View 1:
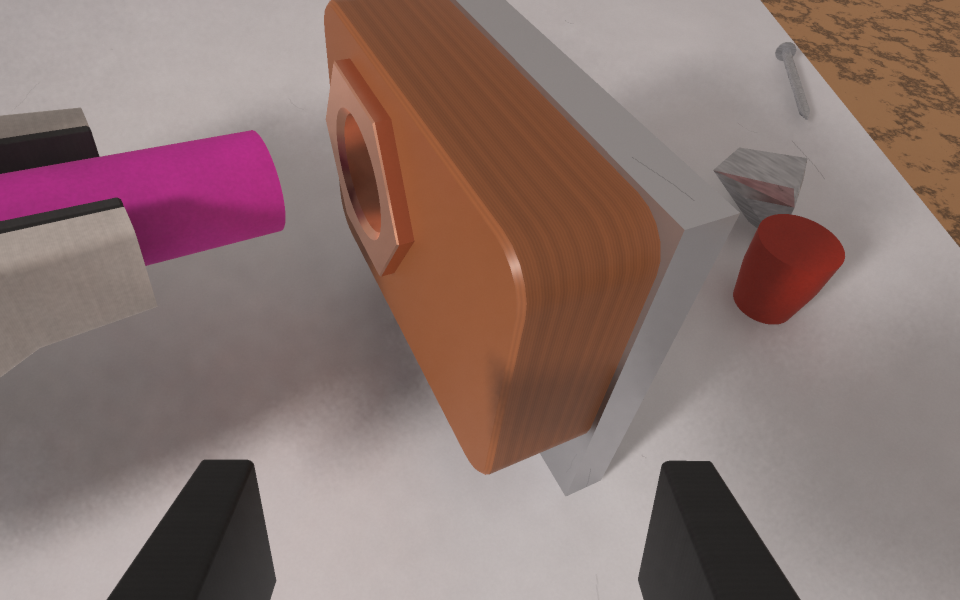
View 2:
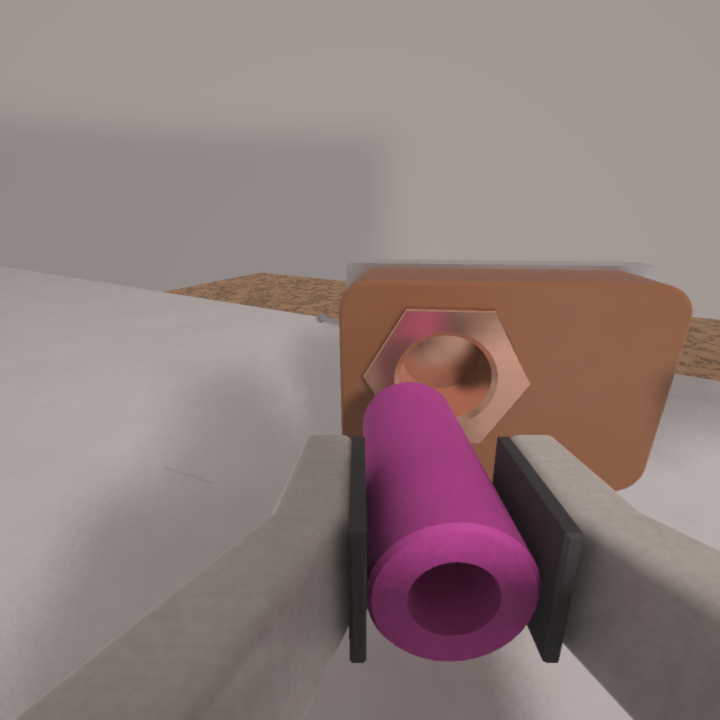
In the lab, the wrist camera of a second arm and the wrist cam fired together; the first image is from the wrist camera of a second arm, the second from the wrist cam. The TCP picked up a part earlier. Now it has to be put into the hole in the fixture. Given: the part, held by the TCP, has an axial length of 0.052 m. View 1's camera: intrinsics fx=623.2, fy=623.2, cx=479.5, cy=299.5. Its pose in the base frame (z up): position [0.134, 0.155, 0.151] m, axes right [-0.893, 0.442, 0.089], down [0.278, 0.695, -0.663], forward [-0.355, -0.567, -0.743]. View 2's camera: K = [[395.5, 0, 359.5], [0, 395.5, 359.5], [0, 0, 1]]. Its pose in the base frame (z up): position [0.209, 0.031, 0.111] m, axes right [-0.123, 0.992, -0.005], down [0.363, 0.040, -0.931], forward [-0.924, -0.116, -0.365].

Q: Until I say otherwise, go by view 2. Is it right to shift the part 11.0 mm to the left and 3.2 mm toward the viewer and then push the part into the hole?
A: Not yet. That move goes the wrong way. Tilt the part's tail end 7.6 degrees to the left and 3.8 degrees away from the viewer, pivoting on its leading end. Shift the part 11.0 mm to the right and 3.2 mm toward the viewer. Then slide it straight in.
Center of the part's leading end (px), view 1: x=265, y=181
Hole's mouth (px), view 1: x=357, y=175
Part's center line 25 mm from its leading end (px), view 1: x=149, y=207
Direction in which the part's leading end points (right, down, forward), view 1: [0.82, -0.31, 0.48]
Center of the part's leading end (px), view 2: x=408, y=424
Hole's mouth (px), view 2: x=445, y=380
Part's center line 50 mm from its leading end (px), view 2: x=450, y=584
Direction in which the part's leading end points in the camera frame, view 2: [0.00, -0.29, 0.96]
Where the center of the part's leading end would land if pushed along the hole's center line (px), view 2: x=408, y=392
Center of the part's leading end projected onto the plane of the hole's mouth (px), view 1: x=344, y=165
